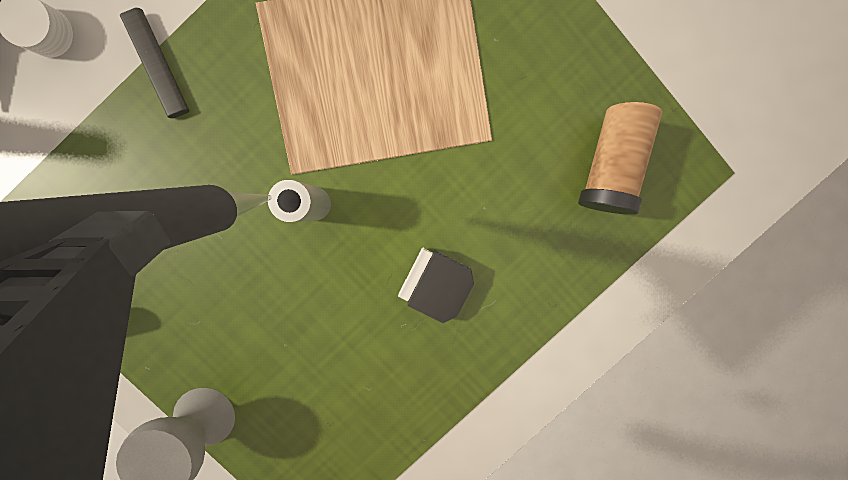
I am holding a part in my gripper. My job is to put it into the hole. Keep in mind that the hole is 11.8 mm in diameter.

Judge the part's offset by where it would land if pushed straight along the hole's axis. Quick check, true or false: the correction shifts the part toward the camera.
False
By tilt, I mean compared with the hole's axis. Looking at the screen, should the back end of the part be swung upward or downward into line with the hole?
upward
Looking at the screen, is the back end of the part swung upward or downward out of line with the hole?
downward
